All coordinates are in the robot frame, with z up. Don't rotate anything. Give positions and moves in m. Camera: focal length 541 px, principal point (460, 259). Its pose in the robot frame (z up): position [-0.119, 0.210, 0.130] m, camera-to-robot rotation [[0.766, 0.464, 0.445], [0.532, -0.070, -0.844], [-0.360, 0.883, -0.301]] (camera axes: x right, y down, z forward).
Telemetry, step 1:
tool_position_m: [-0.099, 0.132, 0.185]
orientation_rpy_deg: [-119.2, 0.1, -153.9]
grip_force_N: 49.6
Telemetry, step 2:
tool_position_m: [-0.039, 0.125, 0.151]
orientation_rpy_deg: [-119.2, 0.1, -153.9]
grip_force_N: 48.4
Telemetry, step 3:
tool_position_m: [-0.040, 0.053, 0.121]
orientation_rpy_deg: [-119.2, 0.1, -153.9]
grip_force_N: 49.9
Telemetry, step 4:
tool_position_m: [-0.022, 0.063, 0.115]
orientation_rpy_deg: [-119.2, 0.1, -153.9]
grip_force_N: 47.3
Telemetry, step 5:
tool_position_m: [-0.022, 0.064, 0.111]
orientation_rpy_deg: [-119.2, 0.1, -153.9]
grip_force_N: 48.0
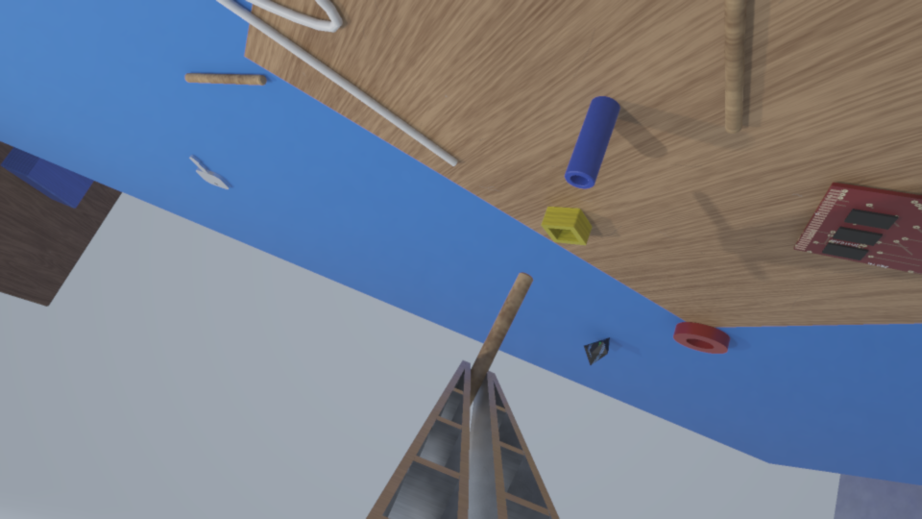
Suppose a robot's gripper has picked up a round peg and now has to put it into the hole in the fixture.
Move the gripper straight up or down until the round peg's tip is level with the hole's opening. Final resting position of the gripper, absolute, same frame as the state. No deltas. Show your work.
Now at [-0.022, 0.064, 0.111]
Move by [0.000, 0.000, -0.041]
x: -0.022 + 0.000 = -0.022
y: 0.064 + 0.000 = 0.064
z: 0.111 - 0.041 = 0.070
So: [-0.022, 0.064, 0.070]
